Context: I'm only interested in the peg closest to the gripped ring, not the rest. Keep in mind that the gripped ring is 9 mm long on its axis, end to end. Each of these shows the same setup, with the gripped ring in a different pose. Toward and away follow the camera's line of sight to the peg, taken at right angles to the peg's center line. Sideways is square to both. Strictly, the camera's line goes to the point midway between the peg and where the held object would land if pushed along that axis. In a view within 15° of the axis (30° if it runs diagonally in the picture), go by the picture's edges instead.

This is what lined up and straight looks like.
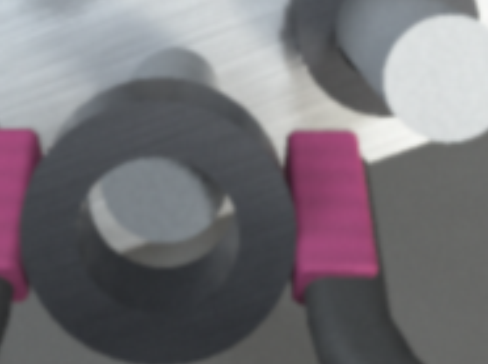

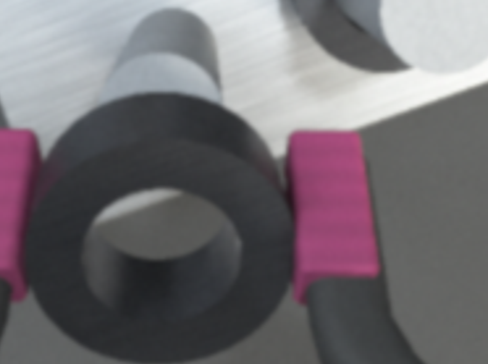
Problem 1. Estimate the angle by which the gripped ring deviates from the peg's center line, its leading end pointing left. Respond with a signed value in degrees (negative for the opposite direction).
6.2
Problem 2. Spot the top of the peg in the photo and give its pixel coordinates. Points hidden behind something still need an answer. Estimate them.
(160, 116)
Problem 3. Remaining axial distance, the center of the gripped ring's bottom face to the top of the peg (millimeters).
Can't tell exactly from nearly end-on: probably 0 to 10 mm. A side view would settle it.

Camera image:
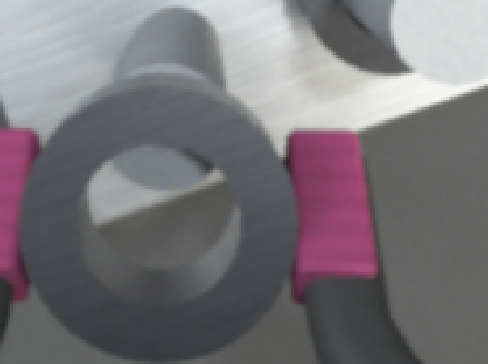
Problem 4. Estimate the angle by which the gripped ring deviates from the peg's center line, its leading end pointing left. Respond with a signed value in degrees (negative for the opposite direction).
0.4
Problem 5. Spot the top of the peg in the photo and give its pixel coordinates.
(164, 127)
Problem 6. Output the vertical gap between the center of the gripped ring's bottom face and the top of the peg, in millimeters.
3.0

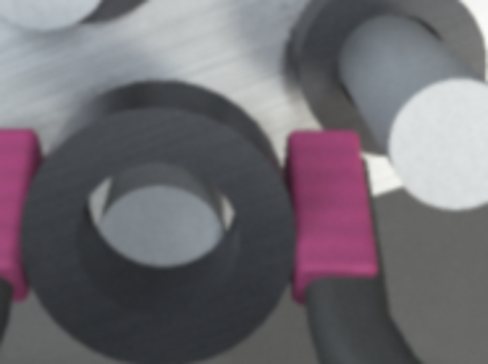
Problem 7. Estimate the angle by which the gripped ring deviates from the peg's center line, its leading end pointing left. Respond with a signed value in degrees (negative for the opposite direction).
0.0
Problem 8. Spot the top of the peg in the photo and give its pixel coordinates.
(160, 248)
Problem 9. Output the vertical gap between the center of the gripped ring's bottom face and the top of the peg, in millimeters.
0.2

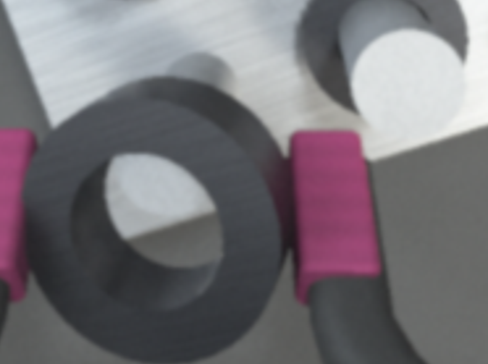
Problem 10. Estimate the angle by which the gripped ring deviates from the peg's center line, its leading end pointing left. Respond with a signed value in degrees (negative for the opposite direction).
-8.4
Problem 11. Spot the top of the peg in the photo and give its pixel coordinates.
(166, 164)
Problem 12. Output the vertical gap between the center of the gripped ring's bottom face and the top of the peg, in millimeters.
22.3

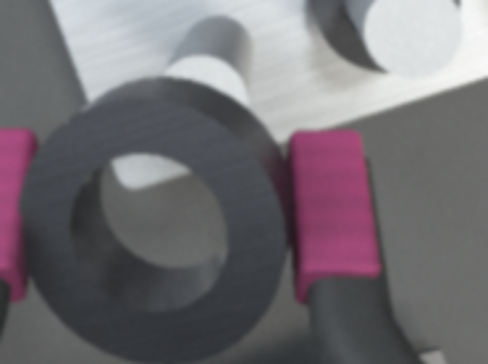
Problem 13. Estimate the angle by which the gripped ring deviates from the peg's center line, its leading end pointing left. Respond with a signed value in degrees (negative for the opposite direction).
-6.0
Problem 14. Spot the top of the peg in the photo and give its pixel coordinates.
(201, 101)
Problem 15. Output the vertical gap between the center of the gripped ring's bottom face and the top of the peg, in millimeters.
39.0

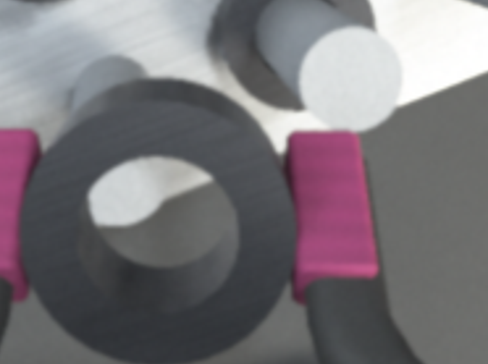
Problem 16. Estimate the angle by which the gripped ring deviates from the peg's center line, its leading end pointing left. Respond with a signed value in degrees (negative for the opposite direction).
-6.3
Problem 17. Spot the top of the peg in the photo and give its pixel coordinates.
(117, 173)
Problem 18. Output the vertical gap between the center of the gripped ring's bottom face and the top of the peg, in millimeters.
20.8

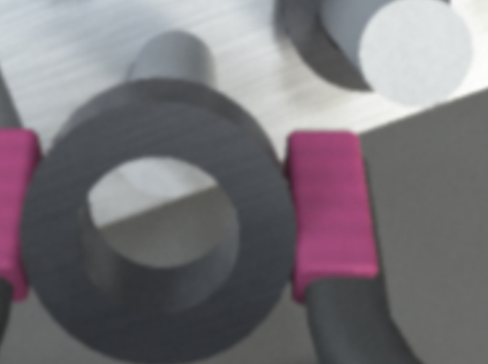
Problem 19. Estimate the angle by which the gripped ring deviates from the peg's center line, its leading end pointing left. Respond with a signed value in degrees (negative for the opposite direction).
0.0
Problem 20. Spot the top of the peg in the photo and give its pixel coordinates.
(167, 143)
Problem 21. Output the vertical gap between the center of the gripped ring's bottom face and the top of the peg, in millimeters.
17.5
